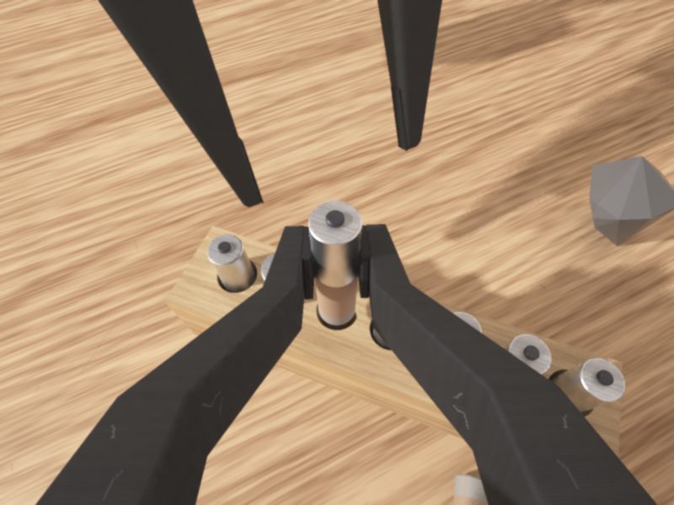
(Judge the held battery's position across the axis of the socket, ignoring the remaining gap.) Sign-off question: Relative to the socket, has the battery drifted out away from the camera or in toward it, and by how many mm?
In toward the camera, 3.2 mm
